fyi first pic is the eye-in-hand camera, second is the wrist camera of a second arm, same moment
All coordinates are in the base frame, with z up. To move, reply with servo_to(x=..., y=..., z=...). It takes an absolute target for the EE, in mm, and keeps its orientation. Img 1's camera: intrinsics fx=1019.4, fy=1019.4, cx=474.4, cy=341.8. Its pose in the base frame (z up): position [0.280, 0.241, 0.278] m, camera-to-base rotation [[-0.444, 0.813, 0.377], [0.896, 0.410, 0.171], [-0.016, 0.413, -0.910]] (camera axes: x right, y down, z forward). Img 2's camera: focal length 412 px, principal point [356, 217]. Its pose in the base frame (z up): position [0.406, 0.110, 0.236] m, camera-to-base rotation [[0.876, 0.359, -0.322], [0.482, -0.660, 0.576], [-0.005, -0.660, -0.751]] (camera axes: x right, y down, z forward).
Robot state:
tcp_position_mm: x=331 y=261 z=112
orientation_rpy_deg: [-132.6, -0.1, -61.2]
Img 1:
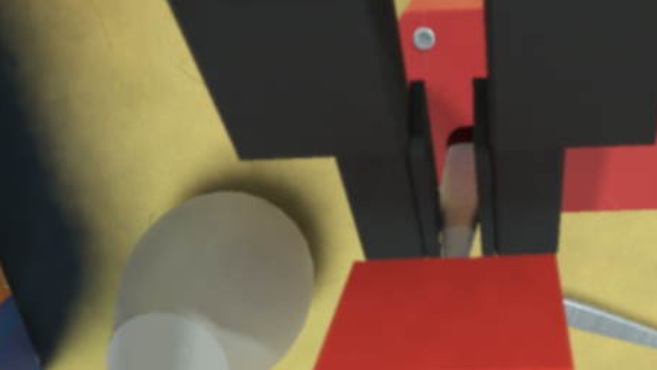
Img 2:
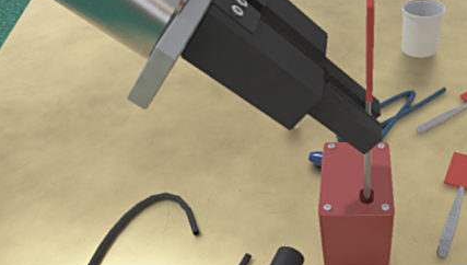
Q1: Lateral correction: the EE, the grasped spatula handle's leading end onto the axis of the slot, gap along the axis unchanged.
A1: servo_to(x=330, y=263, z=112)
